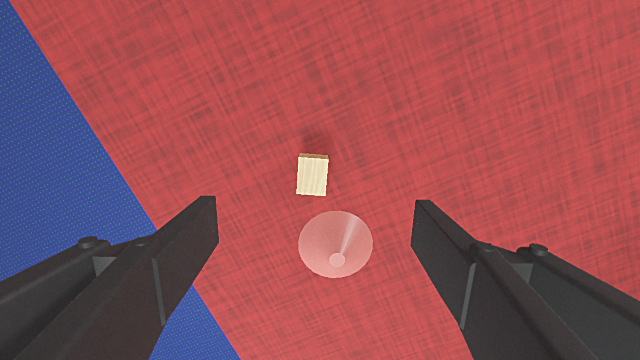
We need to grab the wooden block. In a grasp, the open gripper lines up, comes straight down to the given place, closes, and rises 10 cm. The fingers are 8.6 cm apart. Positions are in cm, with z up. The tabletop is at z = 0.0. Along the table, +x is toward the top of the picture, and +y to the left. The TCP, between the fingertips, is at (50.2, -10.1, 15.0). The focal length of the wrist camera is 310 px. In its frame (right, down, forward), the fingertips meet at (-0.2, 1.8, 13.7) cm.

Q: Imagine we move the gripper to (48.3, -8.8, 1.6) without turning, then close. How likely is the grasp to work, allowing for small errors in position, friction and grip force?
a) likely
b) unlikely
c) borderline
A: c
